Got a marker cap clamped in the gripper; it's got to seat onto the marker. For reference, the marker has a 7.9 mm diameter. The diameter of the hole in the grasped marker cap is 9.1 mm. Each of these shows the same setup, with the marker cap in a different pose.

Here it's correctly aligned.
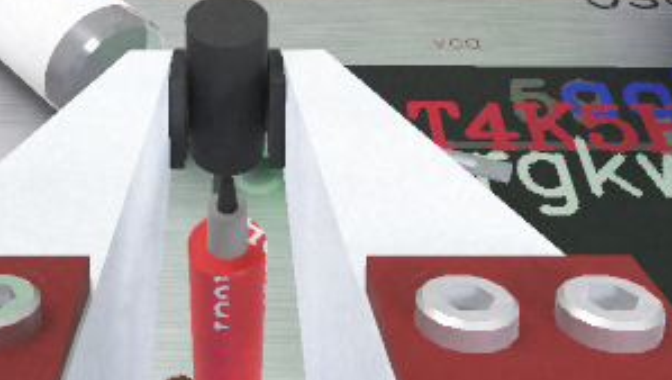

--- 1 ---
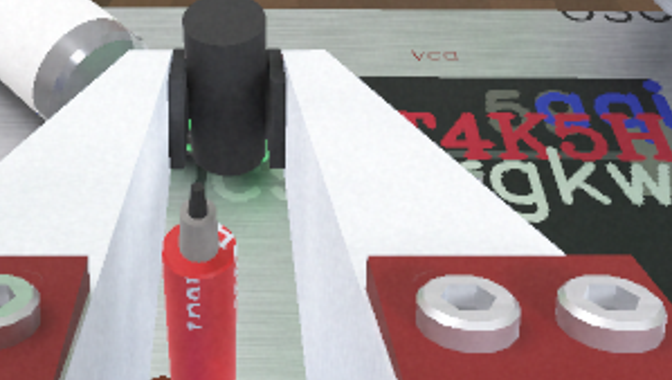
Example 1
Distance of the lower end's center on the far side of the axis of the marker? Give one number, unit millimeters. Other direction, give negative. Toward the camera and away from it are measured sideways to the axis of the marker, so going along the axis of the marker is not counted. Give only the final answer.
-6.3
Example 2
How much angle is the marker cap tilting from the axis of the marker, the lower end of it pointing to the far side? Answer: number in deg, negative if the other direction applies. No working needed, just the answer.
0

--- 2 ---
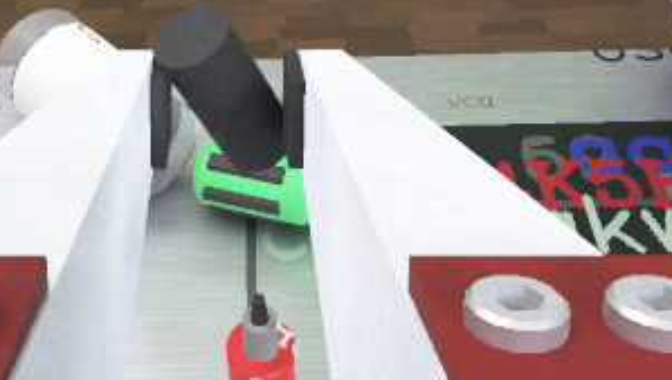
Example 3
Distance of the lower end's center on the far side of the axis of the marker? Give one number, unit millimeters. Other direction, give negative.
-0.2
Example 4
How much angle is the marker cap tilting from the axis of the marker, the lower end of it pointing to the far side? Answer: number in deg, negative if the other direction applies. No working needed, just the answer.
5
